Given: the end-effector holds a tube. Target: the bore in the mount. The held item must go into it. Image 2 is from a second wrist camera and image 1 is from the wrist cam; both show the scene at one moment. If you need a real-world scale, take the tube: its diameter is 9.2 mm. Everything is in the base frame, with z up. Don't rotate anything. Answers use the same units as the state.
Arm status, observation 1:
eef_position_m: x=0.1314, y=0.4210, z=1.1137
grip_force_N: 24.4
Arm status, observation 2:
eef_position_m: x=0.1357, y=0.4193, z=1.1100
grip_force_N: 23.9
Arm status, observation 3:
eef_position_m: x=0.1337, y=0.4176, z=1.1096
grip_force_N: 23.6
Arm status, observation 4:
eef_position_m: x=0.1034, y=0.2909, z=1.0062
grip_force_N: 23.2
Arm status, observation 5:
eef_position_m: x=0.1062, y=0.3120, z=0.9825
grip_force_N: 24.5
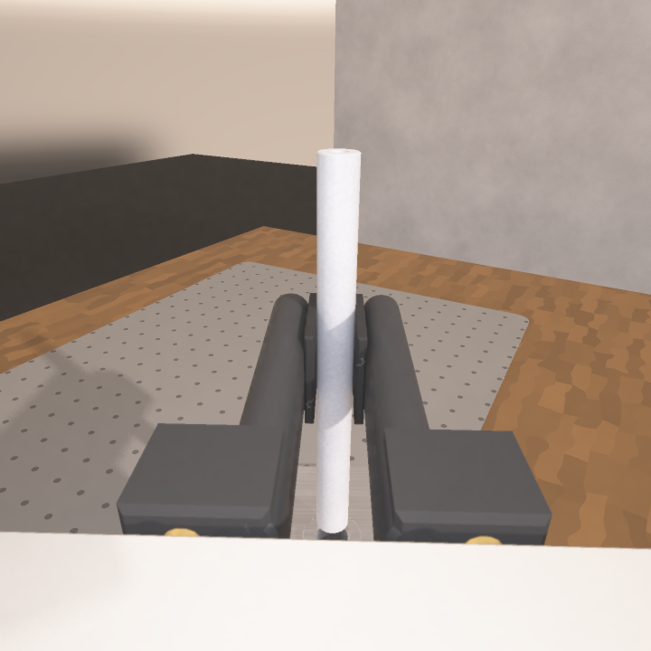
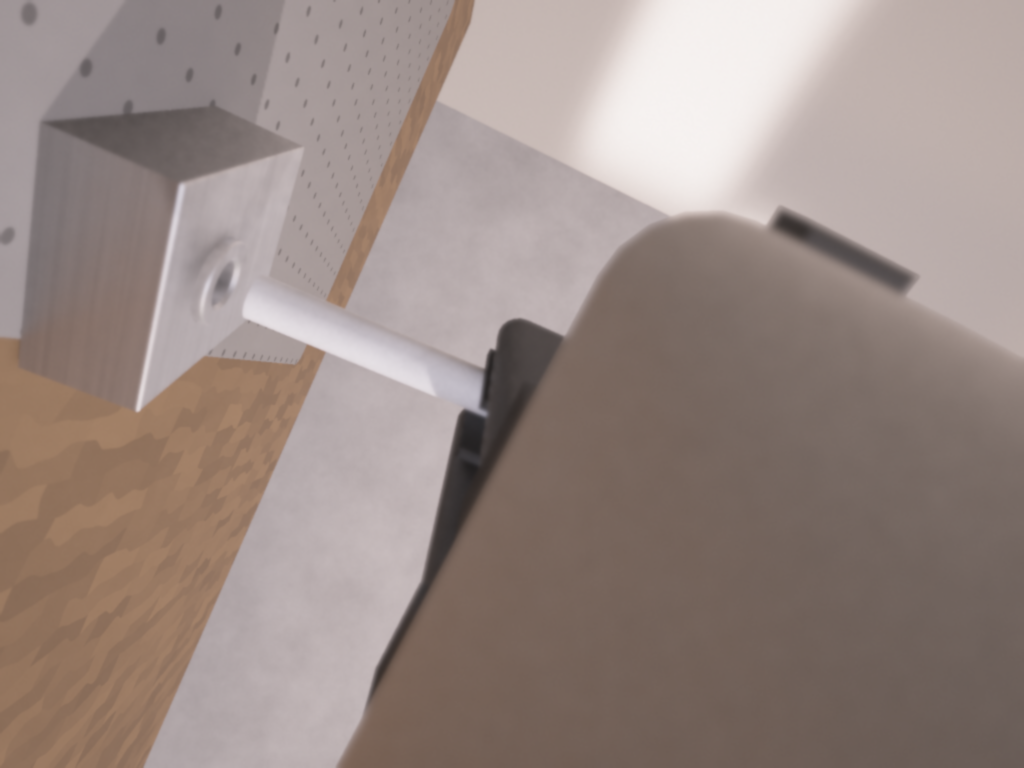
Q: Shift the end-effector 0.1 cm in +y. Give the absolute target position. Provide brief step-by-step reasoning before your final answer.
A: Now at x=0.1062, y=0.3120, z=0.9825
Move by x=0.0000, y=0.0010, z=0.0000
x: 0.1062 + 0.0000 = 0.1062
y: 0.3120 + 0.0010 = 0.3130
z: 0.9825 + 0.0000 = 0.9825
So: x=0.1062, y=0.3130, z=0.9825

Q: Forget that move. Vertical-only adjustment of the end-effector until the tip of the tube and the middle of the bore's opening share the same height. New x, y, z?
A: x=0.1062, y=0.3120, z=0.9769

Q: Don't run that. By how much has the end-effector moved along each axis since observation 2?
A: x=-0.0295, y=-0.1073, z=-0.1275
